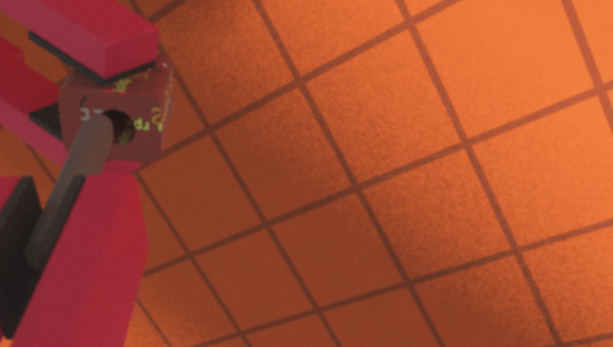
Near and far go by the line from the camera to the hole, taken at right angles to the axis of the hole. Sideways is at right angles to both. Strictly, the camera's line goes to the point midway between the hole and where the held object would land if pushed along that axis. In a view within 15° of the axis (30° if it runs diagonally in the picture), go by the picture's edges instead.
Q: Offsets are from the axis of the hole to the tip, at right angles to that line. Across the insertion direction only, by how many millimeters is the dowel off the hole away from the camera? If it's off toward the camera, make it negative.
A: -5.7 mm
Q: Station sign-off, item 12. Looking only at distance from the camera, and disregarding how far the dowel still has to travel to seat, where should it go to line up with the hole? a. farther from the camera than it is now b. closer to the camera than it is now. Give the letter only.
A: a
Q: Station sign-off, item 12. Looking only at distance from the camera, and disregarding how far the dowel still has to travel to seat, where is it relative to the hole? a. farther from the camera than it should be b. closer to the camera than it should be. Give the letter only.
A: b
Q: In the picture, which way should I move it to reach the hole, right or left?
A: right
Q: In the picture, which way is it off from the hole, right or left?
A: left
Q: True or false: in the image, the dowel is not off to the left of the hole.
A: False
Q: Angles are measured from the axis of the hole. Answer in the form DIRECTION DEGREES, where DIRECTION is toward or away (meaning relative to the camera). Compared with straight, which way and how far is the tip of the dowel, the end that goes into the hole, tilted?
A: toward 5
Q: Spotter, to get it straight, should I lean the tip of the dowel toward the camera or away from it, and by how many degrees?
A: Away from the camera, 5°
